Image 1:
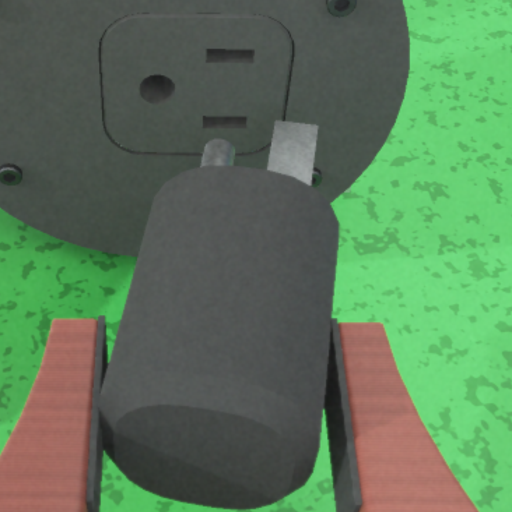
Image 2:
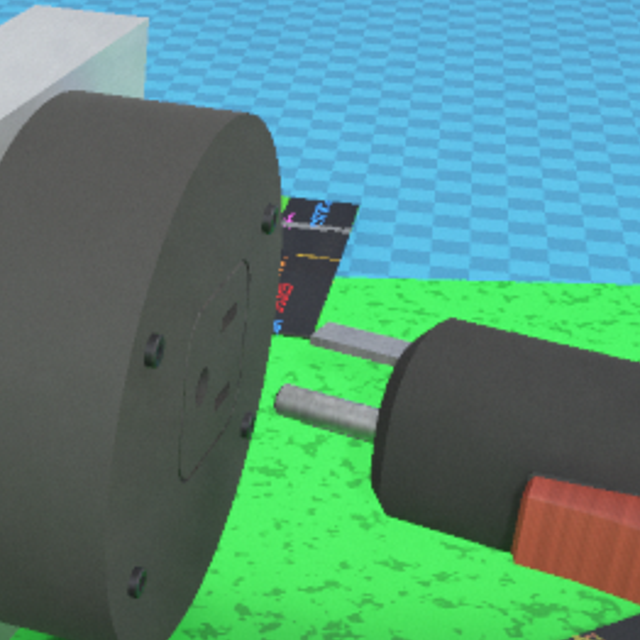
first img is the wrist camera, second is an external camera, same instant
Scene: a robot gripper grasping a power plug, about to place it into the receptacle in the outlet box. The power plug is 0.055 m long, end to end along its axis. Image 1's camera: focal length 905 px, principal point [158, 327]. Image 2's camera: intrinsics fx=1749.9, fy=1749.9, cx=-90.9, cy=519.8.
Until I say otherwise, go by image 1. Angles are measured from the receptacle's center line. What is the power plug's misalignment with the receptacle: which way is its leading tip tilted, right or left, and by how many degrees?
Right, 10 degrees
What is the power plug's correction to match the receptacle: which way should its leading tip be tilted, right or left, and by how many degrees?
Left, 10 degrees
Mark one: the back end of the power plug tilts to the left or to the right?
left
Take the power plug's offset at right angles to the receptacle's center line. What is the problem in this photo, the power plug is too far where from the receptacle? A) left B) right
B
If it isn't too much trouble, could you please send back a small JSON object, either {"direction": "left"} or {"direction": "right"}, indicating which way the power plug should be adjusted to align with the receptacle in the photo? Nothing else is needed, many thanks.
{"direction": "left"}
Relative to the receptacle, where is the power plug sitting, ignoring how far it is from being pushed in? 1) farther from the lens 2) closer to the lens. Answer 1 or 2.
1
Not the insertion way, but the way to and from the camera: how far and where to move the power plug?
5.2 mm closer to the camera
